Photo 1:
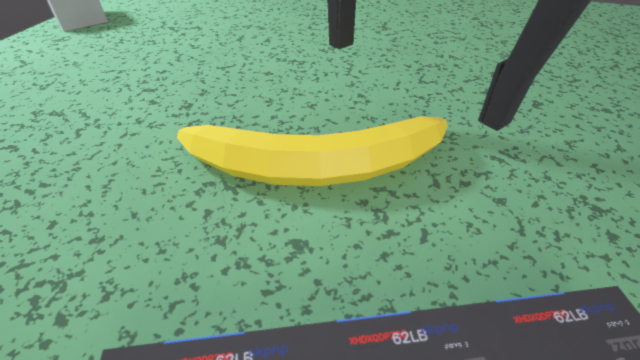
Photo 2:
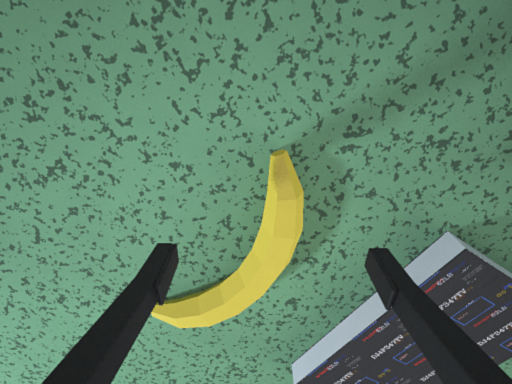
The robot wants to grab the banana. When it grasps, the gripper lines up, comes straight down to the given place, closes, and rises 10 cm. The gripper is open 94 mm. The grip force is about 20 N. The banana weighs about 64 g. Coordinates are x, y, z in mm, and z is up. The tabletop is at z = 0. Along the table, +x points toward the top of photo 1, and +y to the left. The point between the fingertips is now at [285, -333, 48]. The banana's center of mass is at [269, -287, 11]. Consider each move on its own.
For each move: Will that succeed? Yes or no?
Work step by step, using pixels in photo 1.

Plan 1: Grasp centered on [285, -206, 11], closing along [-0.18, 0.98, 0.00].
Open fingertips: [96, 143] and [260, 125]
Their height above the table: 11 mm
Way in: clear.
The fingers overlap it by 8 mm from their tips.
They meet a corner or a slope.
That's too steep for friction to hold.
Answer: No

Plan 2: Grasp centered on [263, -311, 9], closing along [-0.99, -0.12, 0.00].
Open fingertips: [347, 114] and [383, 227]
Their height above the table: 9 mm
Way in: clear.
The fingers overlap it by 15 mm from their tips.
Width at the pads: 29 mm
Once gripped, the pads press on it about 5° from head-on.
Weight: about 64 g
Center of mass: [317, 151], 25 mm horizontally from the middle of where it's gripped
The pads can hold that.
Answer: Yes

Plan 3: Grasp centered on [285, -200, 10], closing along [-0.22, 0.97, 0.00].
Open fingertips: [85, 146] and [250, 125]
Their height above the table: 10 mm
Way in: clear.
The fingers overlap it by 7 mm from their tips.
They meet a corner or a slope.
That's too steep for friction to hold.
Answer: No

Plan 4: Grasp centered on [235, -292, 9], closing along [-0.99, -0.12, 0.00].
Open fingertips: [316, 139] and [343, 278]
Their height above the table: 9 mm
Way in: clear.
The fingers overlap it by 15 mm from their tips.
Width at the pads: 27 mm
Once gripped, the pads press on it head-on.
Weight: about 64 g
Center of mass: [317, 151], 10 mm horizontally from the middle of where it's gripped
The pads can hold that.
Answer: Yes

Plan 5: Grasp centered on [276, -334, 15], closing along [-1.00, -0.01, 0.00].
Open fingertips: [389, 95] and [418, 198]
Their height above the table: 15 mm
Way in: clear.
The fingers overlap it by 9 mm from their tips.
They meet a corner or a slope.
That's too steep for friction to hold.
Answer: No

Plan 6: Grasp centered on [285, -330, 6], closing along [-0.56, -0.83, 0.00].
Open fingertips: [324, 116] and [467, 170]
Their height above the table: 6 mm
Way in: clear.
The fingers overlap it by 17 mm from their tips.
Width at the pads: 28 mm
Once gripped, the pads press on it about 5° from head-on.
Weight: about 64 g
Center of mass: [317, 151], 50 mm horizontally from the middle of where it's gripped
The pads can hold that.
Answer: Yes

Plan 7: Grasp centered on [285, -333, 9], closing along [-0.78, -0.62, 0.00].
Open fingertips: [343, 104] and [462, 180]
Their height above the table: 9 mm
Way in: clear.
The fingers overlap it by 14 mm from their tips.
Width at the pads: 25 mm
Once gripped, the pads press on it about 5° from head-on.
Weight: about 64 g
Center of mass: [317, 151], 52 mm horizontally from the middle of where it's gripped
The pads can hold that.
Answer: Yes

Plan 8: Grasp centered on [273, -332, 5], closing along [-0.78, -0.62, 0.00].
Open fingertips: [342, 119] and [465, 201]
Their height above the table: 5 mm
Way in: clear.
The fingers overlap it by 18 mm from their tips.
Width at the pads: 27 mm
Once gripped, the pads press on it about 10° from head-on.
Weight: about 64 g
Center of mass: [317, 151], 45 mm horizontally from the middle of where it's gripped
The pads can hold that.
Answer: Yes
